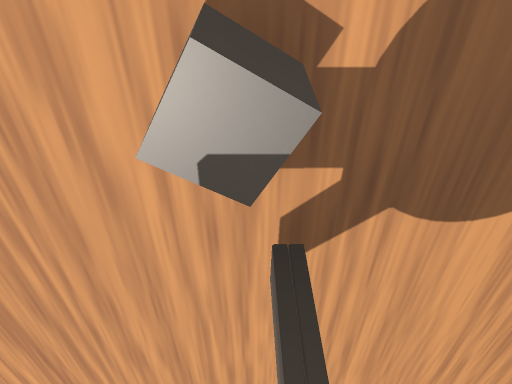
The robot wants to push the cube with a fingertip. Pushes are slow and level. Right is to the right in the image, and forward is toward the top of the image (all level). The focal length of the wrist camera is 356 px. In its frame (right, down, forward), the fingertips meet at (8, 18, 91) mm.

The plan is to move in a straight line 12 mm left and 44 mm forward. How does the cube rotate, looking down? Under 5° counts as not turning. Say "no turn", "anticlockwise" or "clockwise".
no turn
